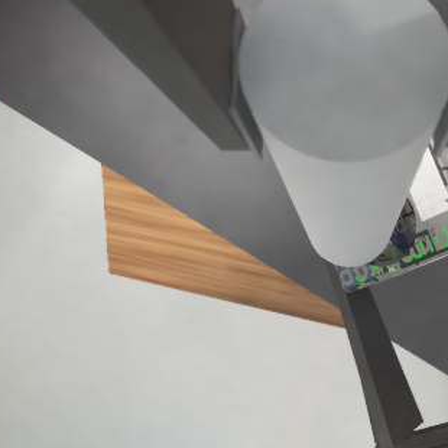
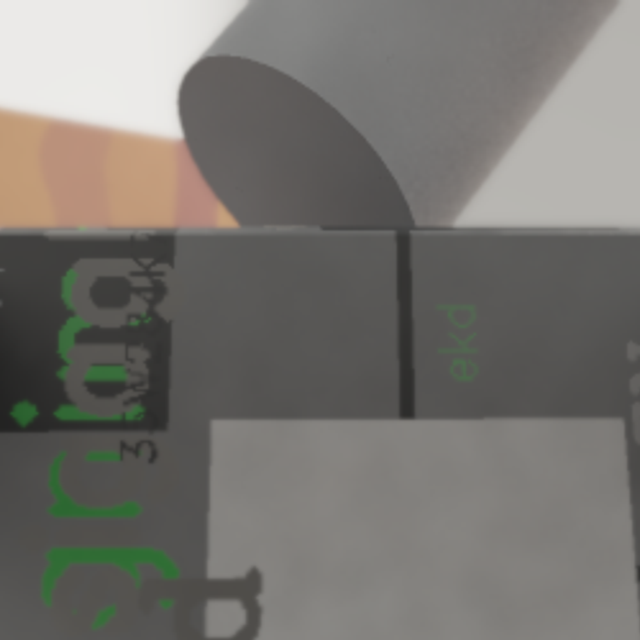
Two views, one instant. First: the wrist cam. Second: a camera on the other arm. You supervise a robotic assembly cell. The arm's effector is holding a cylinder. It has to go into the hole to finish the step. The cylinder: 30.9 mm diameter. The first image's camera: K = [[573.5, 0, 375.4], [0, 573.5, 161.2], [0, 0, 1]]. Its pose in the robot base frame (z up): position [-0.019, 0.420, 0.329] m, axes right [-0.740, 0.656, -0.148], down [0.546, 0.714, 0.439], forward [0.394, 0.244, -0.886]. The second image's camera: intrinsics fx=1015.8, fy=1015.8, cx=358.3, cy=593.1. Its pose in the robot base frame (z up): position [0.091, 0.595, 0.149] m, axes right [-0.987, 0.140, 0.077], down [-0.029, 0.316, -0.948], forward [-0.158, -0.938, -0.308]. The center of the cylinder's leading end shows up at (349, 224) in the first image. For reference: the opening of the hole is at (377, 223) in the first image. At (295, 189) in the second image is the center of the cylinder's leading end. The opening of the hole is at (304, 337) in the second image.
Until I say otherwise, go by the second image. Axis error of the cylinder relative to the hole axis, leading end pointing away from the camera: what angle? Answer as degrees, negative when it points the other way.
-1
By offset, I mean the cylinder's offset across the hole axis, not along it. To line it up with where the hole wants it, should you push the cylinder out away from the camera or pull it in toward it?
Pull in
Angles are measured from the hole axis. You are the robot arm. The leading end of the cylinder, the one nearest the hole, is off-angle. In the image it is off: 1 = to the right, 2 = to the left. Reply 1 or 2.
2
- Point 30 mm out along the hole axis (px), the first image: (336, 231)
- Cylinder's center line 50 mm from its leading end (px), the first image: (349, 192)
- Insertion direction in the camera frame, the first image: [0.48, 0.01, 0.88]
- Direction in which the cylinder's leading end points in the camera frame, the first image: [-0.04, 0.28, 0.96]
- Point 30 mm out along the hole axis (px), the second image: (305, 81)
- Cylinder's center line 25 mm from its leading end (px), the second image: (423, 33)
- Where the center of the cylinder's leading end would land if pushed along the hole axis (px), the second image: (295, 346)
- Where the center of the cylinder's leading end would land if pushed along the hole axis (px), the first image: (374, 220)
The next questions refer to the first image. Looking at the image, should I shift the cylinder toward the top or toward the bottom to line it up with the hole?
Shift it toward the bottom of the image.
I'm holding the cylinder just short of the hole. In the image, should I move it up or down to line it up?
down
